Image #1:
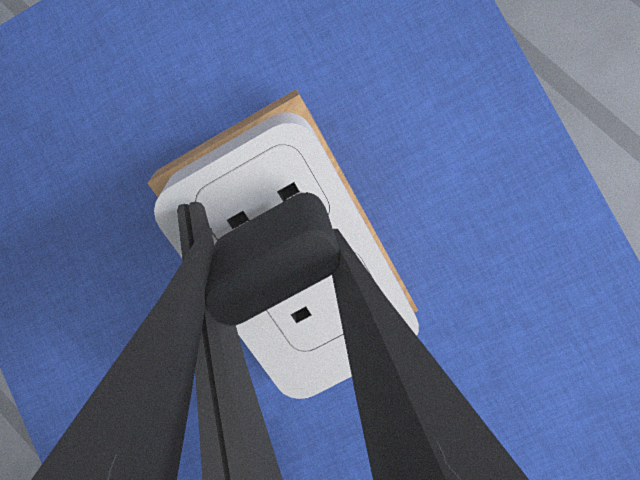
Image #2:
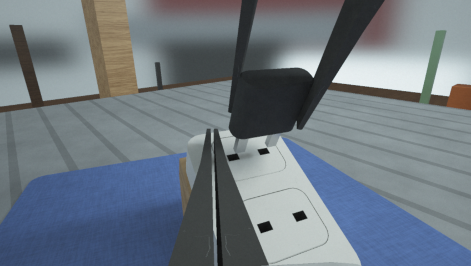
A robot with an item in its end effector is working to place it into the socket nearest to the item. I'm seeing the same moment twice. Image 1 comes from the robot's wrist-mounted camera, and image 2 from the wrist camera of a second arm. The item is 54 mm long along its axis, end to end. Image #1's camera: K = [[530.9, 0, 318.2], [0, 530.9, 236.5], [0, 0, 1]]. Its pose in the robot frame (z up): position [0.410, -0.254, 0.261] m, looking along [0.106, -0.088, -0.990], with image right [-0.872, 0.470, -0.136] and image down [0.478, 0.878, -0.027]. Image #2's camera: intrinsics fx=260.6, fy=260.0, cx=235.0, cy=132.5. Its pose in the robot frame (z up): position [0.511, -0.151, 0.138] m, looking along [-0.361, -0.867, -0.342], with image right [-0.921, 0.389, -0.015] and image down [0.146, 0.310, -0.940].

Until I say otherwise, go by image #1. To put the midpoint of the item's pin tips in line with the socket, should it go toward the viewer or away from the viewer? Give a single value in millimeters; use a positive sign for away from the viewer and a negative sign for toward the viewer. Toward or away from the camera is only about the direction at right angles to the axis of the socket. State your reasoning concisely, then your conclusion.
Image #1: tip at x=270, y=214, socket at x=263, y=206
Image #2: tip at x=254, y=147, socket at x=248, y=154
Let g be the gap along the axis, d the offset away from image #1's camera, and s the offset to the right in image #1
s ≈ 2.4 mm
In image #1 it looks 2.7 mm out along the axis: 0.32 g + 0.95 d - 0.02 s = 2.7
In image #2 it looks 5.1 mm out along the axis: 0.67 g - 0.74 d + 0.08 s = 5.1
Solving: g = 7.7 mm, d = 0.3 mm
Answer: -0.3
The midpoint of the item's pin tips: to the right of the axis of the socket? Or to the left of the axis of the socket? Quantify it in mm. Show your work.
Tip at x=270, y=214, socket at x=263, y=206
Gap along the axis ≈ 7.7 mm
Pushed straight in, it lands at x=269, y=207
Its miss has a component of 6.5 px to the right
Scale that way ≈ 2.68 px/mm
Offset = 6.5 / 2.68 = 2.4 mm
Answer: Right, 2.4 mm
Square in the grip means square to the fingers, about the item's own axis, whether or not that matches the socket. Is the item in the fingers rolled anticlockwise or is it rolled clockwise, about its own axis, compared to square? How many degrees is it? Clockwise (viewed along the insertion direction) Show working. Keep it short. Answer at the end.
Across its tip, its midline runs from x=236, y=232 to x=304, y=195
Square in the fingers, that would run from x=230, y=214 to x=309, y=214
So it's rolled about 31° anticlockwise
Answer: Anticlockwise, 31 degrees
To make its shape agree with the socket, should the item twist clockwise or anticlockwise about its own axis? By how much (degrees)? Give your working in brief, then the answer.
Across its tip, its midline runs from x=236, y=232 to x=304, y=195
Matched to the socket, that would run from x=236, y=232 to x=304, y=195
So it's rolled about 0°
Answer: 0 degrees
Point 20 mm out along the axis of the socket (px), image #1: x=263, y=225
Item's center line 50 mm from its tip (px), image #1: x=271, y=275
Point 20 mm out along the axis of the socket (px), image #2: x=255, y=133
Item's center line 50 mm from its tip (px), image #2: x=276, y=82
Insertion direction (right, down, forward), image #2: [-0.16, 0.69, 0.70]
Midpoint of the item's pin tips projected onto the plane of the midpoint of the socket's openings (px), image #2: x=252, y=155
